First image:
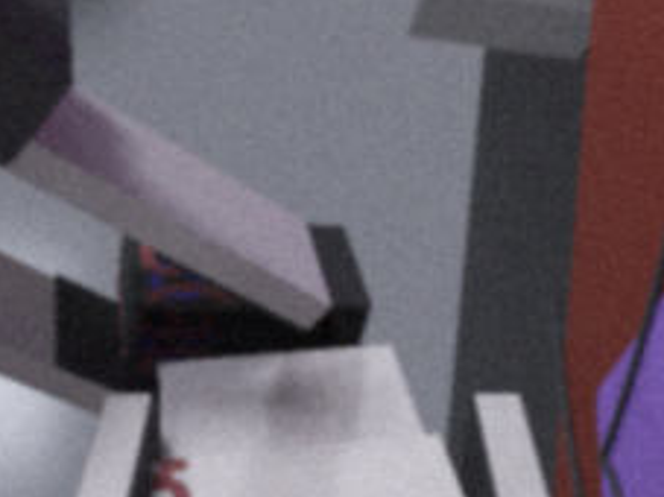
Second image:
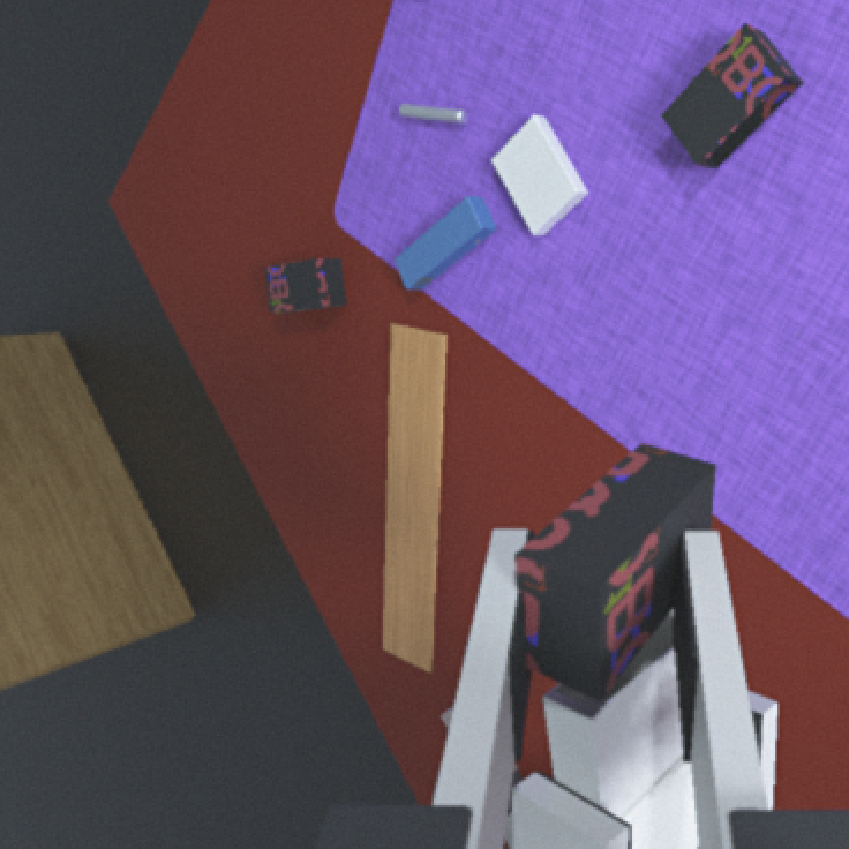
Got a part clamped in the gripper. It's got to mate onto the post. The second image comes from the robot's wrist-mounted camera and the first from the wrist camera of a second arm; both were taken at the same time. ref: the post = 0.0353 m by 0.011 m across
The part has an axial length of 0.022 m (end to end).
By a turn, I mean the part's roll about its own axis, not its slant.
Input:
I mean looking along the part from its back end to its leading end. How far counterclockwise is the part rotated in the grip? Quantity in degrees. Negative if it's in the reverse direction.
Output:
-30.3
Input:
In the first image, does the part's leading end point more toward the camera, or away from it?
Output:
toward
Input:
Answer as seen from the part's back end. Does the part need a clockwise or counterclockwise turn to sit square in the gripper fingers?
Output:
counterclockwise
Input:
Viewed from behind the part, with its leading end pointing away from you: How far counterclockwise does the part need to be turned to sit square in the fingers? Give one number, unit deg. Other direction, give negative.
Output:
30.3
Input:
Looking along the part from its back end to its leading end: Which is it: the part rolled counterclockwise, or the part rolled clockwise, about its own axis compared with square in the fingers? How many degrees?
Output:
clockwise, 30.3°
